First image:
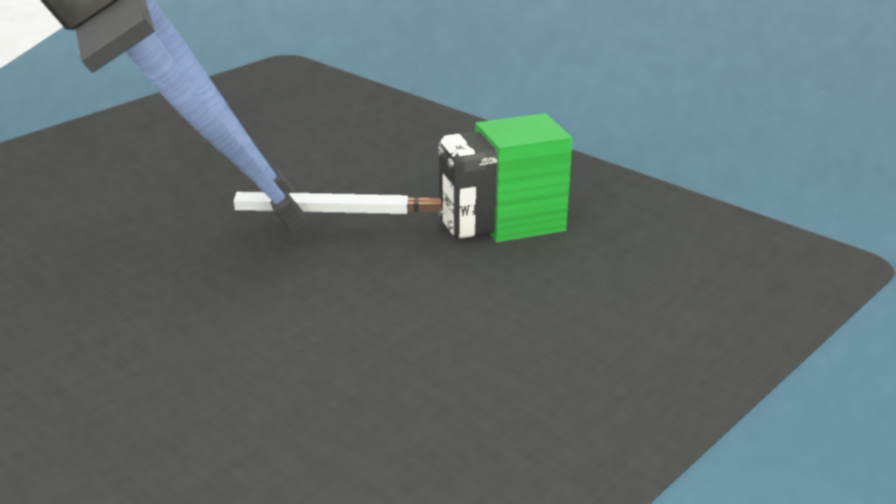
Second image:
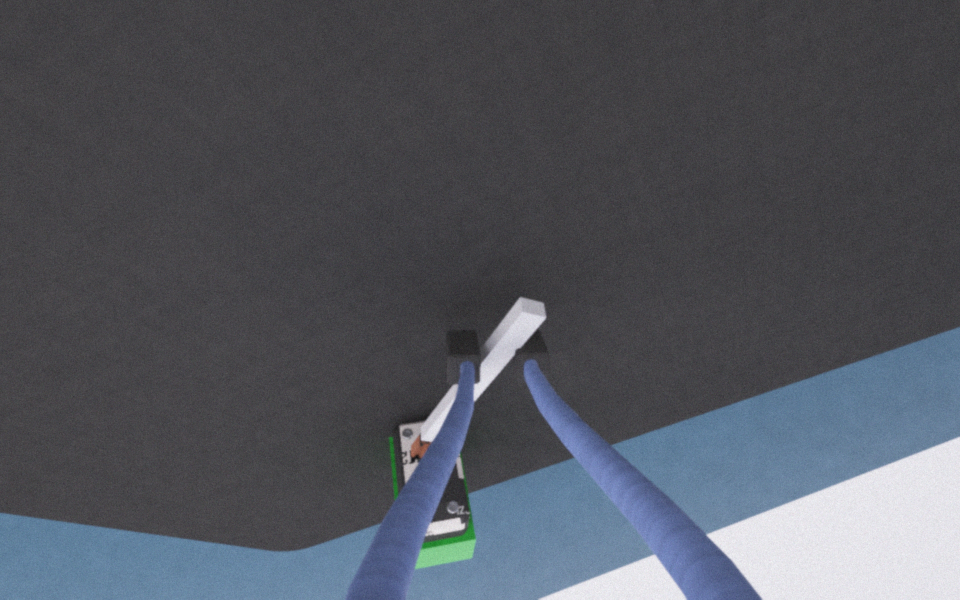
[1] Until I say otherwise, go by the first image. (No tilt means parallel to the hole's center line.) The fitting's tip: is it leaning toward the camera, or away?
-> toward

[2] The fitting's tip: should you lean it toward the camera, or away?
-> away

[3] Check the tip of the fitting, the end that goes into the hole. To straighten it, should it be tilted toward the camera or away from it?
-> Away from it

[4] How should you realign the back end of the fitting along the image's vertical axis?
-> Tilt it down

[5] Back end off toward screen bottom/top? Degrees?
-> Toward screen top, 10°
